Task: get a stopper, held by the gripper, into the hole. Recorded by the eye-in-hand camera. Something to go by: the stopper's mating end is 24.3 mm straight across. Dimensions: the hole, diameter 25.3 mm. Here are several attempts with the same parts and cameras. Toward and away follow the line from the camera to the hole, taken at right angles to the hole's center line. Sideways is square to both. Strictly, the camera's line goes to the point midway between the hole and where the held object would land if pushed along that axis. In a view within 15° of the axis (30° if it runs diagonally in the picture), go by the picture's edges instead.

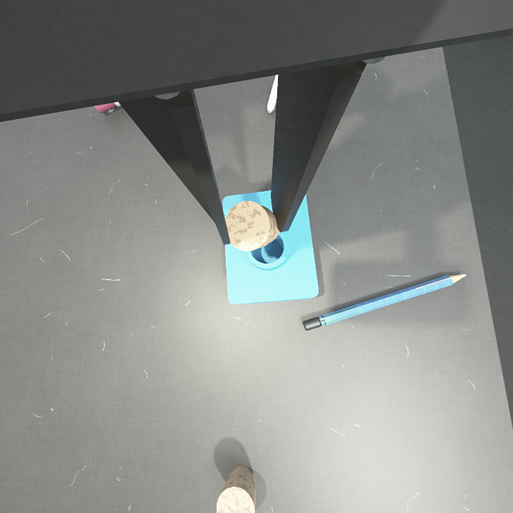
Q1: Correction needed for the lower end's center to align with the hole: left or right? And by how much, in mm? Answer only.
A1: 2.2 mm left

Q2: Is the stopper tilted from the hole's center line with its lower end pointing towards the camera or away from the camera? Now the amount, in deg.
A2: 12° away

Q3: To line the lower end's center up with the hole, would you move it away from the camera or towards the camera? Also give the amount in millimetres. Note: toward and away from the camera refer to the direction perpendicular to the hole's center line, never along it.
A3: 4.6 mm towards

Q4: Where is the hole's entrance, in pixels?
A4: x=266, y=246

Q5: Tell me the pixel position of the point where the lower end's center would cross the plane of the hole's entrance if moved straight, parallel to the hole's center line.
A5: x=268, y=240

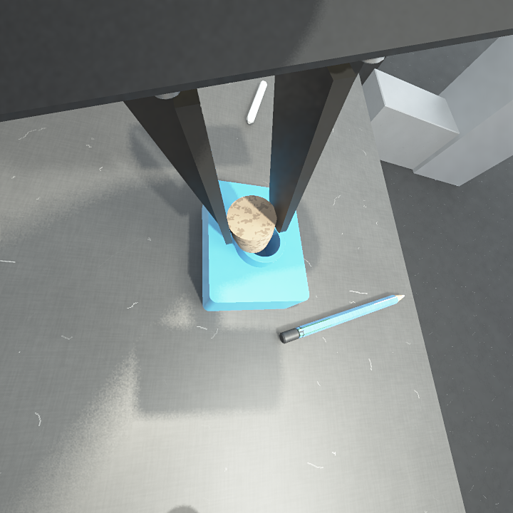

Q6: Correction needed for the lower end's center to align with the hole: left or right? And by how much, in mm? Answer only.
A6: 5.6 mm right

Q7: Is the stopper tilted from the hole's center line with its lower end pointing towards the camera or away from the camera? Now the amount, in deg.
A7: 13° away

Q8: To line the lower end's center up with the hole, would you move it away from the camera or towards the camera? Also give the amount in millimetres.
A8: 7.5 mm away

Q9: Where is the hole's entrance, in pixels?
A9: x=262, y=238

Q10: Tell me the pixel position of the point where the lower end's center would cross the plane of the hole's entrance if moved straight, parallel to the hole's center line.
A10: x=249, y=241

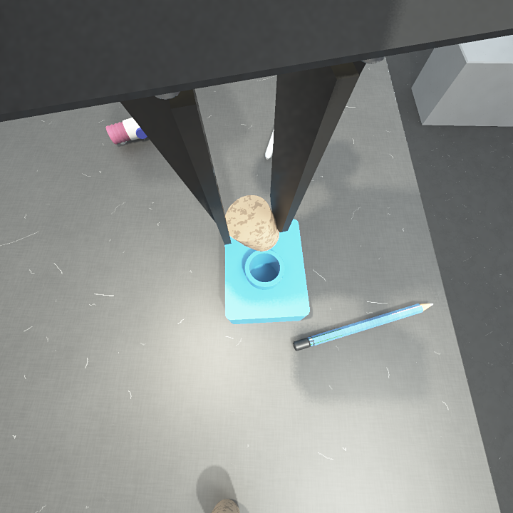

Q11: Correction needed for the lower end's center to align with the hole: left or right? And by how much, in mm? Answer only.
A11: 2.4 mm right

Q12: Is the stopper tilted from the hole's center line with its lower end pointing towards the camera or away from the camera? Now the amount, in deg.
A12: 6° away

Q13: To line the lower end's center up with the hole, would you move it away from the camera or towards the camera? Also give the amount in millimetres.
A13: 1.8 mm towards

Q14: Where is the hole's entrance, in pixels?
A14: x=264, y=267

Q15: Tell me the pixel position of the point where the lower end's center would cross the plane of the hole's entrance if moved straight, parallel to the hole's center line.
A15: x=261, y=265

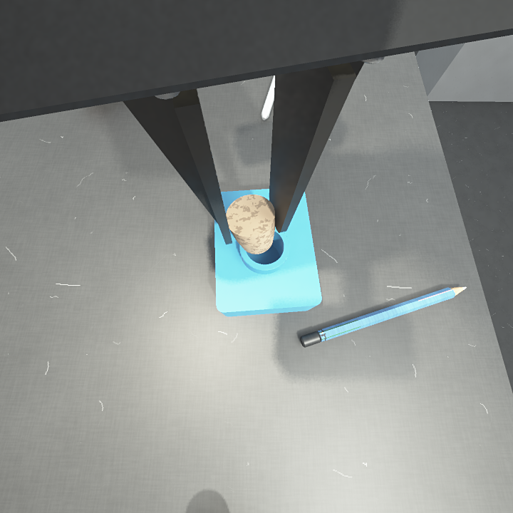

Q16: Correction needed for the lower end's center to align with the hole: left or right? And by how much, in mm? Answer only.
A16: 5.3 mm right

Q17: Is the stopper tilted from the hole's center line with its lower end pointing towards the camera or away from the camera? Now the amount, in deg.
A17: 5° towards

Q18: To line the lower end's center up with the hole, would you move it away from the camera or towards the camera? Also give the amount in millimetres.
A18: 0.7 mm towards

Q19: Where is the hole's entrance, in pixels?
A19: x=264, y=245

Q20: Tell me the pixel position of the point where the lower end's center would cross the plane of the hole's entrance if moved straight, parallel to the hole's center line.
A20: x=256, y=244

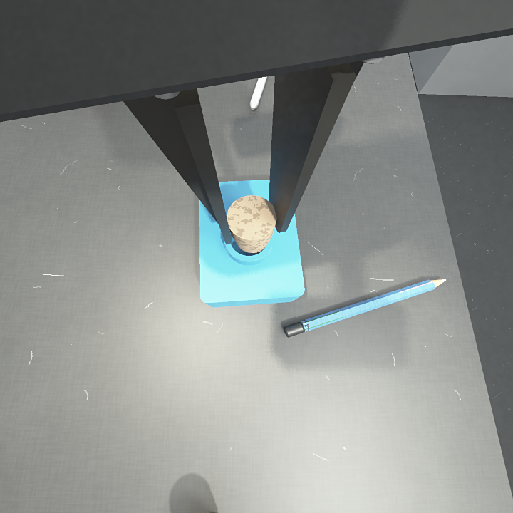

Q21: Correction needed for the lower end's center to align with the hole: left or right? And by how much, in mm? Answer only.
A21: 2.2 mm left

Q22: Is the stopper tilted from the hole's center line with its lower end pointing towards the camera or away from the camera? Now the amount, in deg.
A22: 2° towards

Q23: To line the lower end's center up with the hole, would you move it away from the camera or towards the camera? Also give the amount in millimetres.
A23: 3.1 mm away

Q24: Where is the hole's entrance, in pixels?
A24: x=248, y=237

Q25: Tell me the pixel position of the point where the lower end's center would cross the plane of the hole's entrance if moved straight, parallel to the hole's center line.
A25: x=252, y=242

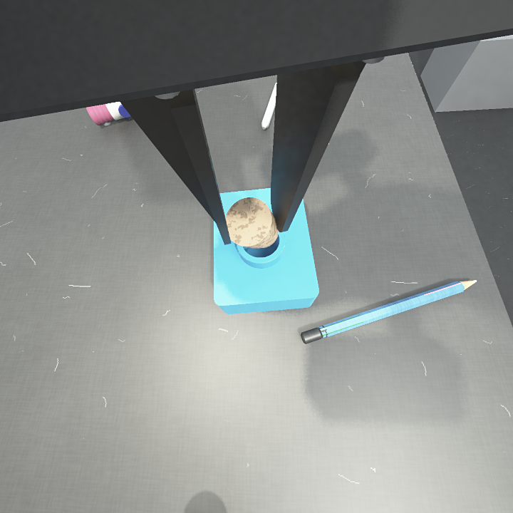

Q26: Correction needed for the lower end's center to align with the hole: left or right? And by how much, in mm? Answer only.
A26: 1.8 mm left

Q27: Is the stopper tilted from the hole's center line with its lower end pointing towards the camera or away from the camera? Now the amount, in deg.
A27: 15° away

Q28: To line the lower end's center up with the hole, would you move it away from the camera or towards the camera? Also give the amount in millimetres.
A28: 0.4 mm away

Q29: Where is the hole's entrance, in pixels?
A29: x=260, y=240

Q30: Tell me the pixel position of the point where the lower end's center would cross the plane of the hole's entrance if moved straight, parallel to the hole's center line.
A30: x=263, y=240

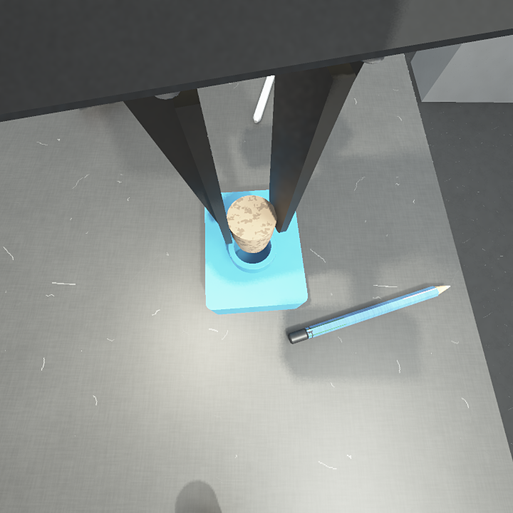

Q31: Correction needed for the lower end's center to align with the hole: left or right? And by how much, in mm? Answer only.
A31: 0.0 mm

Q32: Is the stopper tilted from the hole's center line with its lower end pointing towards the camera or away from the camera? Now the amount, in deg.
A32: 0°

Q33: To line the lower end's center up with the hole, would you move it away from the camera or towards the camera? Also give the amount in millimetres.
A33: 0.0 mm

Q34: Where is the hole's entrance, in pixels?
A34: x=252, y=245

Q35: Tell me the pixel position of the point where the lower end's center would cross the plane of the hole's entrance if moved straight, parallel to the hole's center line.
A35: x=252, y=245

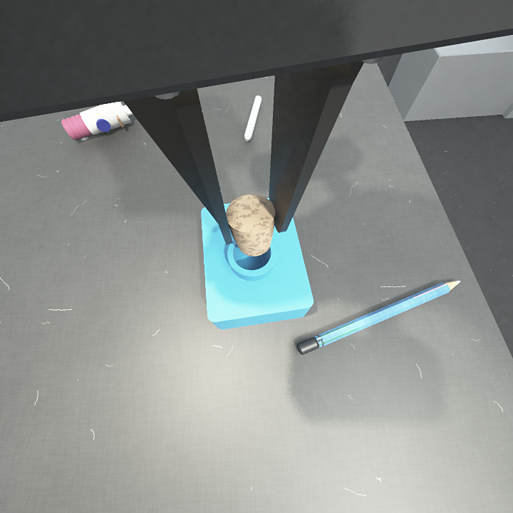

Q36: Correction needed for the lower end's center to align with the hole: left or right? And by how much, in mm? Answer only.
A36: 2.0 mm left

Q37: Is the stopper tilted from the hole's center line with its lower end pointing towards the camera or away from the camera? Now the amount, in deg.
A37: 7° towards

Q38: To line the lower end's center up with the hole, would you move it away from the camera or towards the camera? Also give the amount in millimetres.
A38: 0.8 mm towards

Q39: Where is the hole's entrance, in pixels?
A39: x=252, y=252

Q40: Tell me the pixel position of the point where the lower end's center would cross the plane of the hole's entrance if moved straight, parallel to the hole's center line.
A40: x=254, y=251
